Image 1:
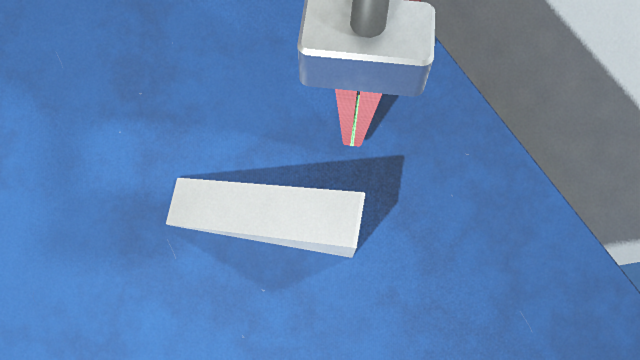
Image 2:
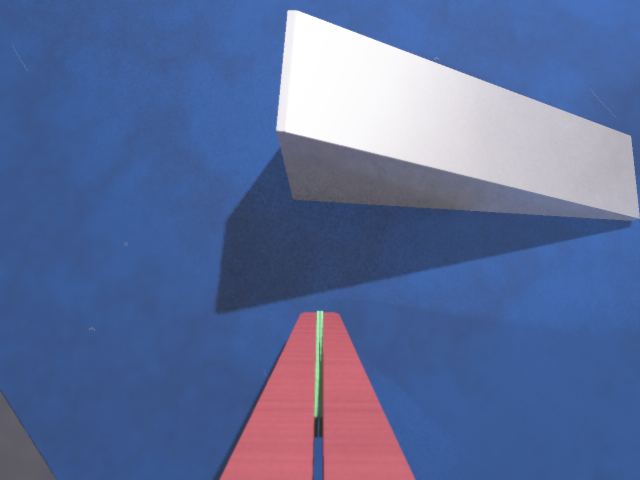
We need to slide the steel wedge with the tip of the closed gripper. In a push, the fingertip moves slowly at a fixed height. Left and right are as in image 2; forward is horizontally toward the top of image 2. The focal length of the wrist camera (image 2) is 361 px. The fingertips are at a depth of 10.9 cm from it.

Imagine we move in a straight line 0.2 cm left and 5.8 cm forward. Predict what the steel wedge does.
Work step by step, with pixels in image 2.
The push goes from (319, 319) to (314, 142).
In image 2, it goes mostly up.
The center of mass is at (426, 145). Projected to the push's height, it's at (418, 156).
The push's line passes left of the center of mass.
Pushing up, left of the center of mass, turns it clockwise.
Answer: It slides, and turns clockwise by about 20° (seen from above).

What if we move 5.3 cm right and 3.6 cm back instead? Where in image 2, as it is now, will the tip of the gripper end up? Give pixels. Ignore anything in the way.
(507, 448)

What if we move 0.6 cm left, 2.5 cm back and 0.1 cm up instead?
(298, 408)

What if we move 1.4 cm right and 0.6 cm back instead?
(367, 341)

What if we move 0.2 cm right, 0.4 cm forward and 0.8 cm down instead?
(326, 305)
